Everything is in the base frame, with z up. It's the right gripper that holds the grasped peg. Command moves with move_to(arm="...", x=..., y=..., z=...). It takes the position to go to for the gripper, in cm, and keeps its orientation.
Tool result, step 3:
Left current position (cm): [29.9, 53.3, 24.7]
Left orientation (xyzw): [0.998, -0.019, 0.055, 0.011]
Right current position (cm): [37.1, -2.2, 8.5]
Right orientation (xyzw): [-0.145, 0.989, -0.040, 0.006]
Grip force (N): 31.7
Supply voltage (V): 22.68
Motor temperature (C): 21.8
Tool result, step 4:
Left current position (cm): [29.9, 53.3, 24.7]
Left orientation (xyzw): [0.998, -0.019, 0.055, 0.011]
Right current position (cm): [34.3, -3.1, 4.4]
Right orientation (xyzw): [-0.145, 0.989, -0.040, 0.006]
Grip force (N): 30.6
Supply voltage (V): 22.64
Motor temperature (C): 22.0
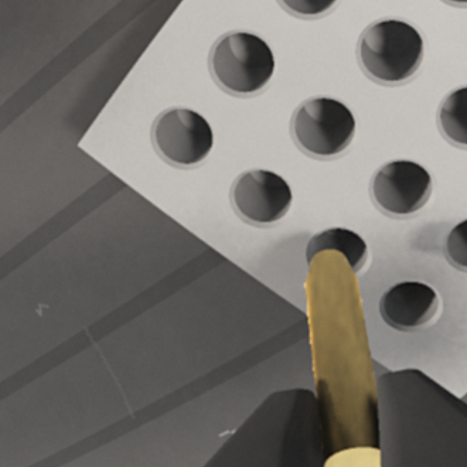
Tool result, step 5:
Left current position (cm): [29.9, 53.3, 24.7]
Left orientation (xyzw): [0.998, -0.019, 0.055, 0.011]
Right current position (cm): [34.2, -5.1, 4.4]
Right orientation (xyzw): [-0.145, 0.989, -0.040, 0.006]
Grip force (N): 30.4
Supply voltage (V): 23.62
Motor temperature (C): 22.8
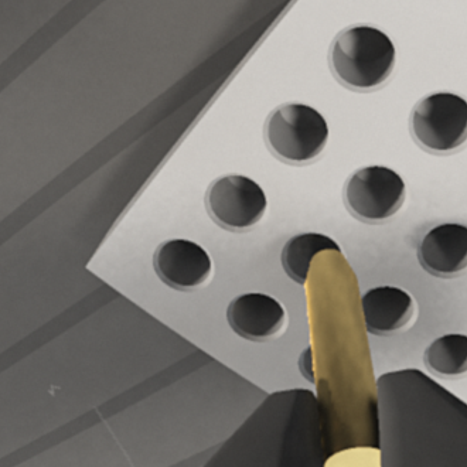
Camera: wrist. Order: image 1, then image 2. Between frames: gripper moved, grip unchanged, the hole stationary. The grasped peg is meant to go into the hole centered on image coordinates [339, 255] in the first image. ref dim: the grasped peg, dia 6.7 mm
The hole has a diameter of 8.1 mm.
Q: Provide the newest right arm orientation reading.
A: [-0.145, 0.989, -0.040, 0.006]

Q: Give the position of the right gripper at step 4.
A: [34.3, -3.1, 4.4]

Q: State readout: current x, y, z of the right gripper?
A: [34.2, -5.1, 4.4]
